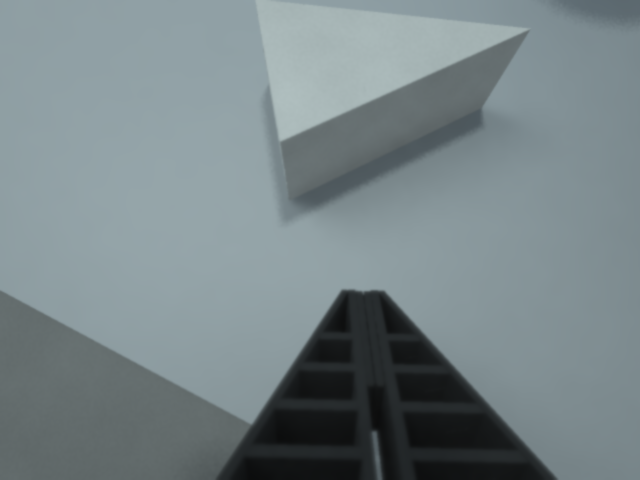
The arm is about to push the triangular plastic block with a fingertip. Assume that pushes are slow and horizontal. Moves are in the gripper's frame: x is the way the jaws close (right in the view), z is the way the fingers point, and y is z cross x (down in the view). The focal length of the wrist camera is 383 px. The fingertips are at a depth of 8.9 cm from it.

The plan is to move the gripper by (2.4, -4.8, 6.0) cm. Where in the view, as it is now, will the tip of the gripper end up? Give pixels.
(437, 56)

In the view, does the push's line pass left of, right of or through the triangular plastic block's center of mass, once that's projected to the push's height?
Right of it

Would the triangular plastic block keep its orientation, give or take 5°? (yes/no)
no

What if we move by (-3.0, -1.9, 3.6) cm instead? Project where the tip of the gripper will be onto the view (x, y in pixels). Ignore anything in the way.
(250, 175)
